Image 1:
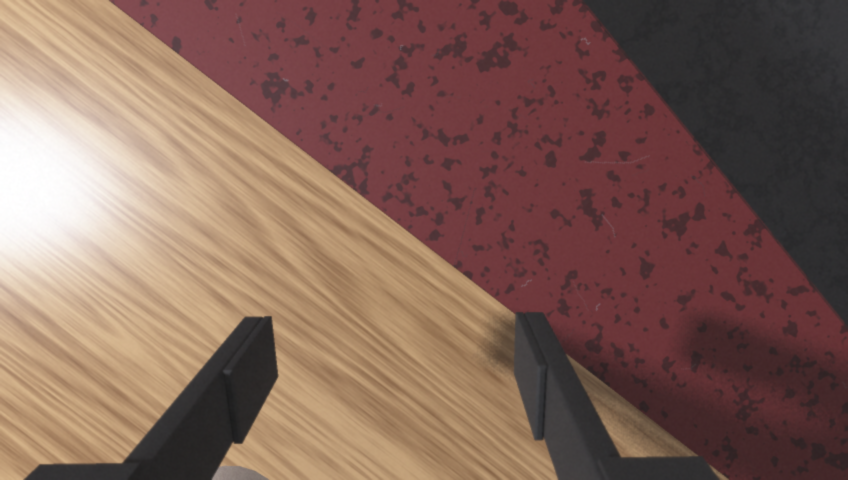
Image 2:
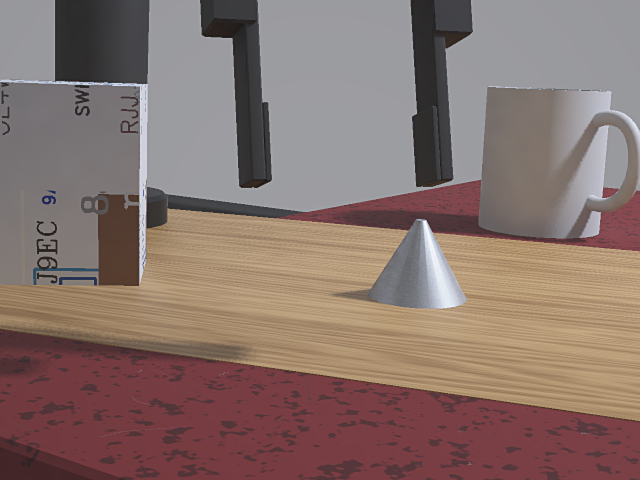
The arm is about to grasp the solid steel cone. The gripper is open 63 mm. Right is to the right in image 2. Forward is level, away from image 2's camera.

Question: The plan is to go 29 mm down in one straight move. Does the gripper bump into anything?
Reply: No
